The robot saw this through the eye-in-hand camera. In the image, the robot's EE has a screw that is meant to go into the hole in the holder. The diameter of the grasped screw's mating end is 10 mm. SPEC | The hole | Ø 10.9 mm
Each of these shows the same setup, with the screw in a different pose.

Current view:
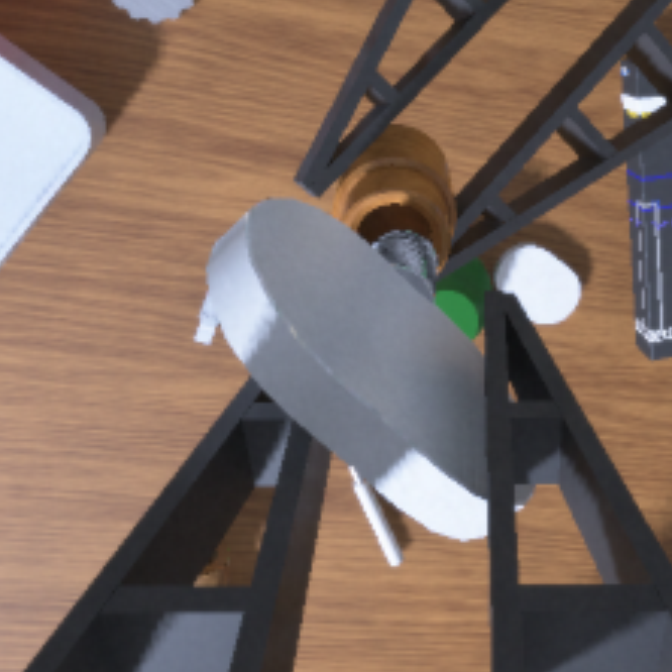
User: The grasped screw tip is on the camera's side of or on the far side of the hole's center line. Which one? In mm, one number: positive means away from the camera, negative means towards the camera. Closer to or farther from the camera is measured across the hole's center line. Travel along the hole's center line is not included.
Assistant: 2.5
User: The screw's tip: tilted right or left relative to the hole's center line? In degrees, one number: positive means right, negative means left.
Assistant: 5
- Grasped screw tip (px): [403, 261]

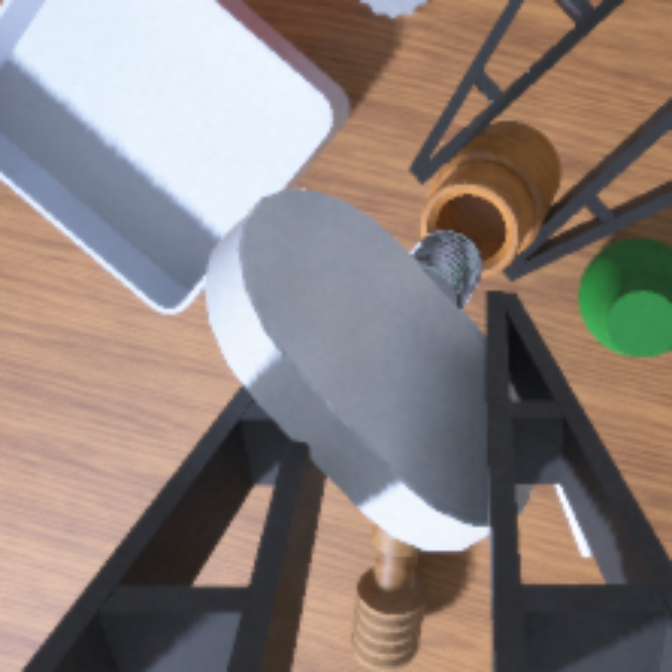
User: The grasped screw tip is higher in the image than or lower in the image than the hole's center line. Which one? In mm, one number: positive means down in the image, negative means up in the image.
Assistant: 0.4
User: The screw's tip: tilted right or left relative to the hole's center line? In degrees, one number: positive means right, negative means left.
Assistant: 0
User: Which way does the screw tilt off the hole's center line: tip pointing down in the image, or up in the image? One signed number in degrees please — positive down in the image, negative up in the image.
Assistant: 0
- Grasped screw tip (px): [449, 261]

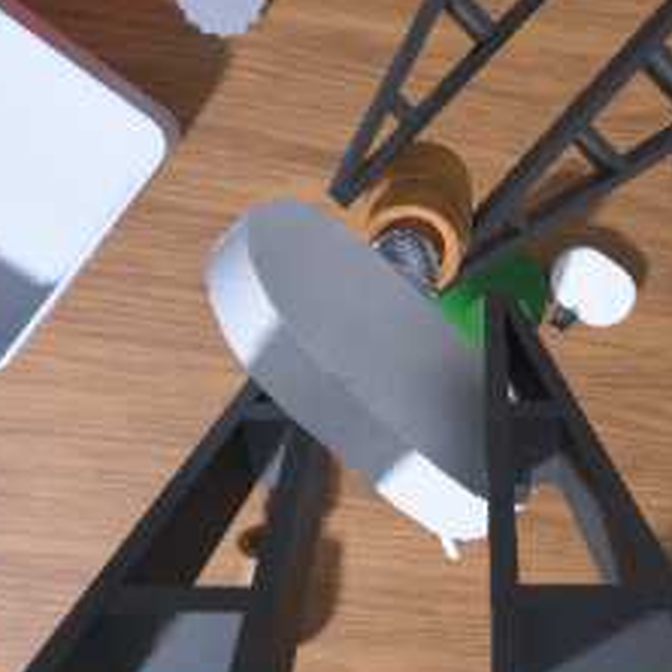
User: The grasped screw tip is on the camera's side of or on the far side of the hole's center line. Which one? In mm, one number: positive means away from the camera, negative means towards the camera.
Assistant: -3.0
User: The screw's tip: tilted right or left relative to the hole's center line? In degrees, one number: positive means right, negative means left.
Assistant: 0
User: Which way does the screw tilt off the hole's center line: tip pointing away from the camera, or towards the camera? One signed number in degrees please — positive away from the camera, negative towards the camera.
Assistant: 0
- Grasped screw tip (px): [403, 261]
